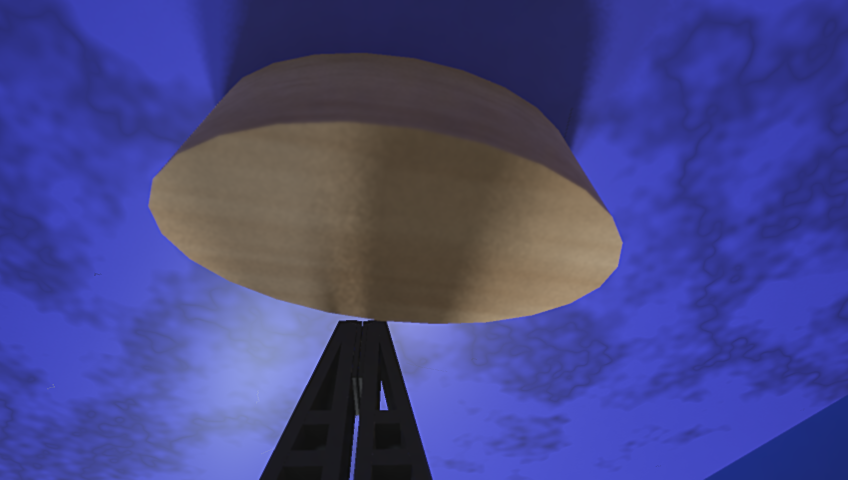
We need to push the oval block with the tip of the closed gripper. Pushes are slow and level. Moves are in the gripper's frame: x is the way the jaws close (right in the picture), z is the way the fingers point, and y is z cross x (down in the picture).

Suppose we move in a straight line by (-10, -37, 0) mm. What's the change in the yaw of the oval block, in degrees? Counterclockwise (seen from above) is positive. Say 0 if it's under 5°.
-27

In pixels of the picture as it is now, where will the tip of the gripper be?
(302, 210)

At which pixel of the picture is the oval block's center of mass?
(398, 185)
